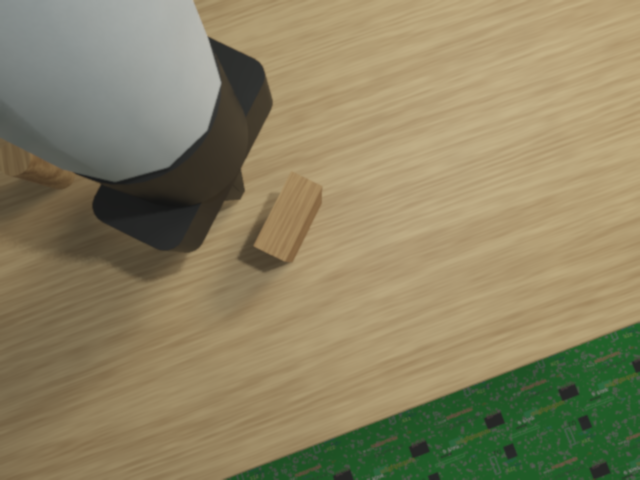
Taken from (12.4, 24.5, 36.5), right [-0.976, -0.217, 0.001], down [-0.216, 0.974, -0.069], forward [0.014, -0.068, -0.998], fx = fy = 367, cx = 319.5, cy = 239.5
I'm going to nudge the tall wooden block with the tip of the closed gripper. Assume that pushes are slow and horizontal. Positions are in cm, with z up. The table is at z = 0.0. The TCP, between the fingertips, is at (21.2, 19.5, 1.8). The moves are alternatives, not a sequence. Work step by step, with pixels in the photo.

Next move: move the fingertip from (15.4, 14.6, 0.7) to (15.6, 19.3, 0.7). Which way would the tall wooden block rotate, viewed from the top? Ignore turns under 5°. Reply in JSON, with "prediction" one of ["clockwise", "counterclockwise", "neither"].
Center of mass: (292, 222)
Path: (311, 161) to (299, 206)
The line of the push goes through the center of mass.
That leaves almost no lever to turn it.
Answer: {"prediction": "neither"}

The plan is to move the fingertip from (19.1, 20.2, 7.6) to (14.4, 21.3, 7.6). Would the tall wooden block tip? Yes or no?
Center of mass: (292, 222)
Path: (249, 195) to (303, 221)
The push is 7.6 cm up, and the edge of the base is 1.4 cm past the center of mass.
Tipping takes table friction over about 0.2, and most tables have more.
Answer: Yes

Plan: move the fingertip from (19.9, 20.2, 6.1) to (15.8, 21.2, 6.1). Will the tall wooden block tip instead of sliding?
Center of mass: (292, 222)
Path: (243, 196) to (289, 218)
The push is 6.1 cm up, and the edge of the base is 1.3 cm past the center of mass.
Tipping takes table friction over about 0.2, and most tables have more.
Answer: Yes.

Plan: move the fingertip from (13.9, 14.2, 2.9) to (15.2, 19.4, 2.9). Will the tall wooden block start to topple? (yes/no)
Center of mass: (292, 222)
Path: (327, 154) to (302, 205)
The push is 2.9 cm up, and the edge of the base is 3.3 cm past the center of mass.
Tipping takes table friction over about 1.1, and most tables have less.
Answer: no
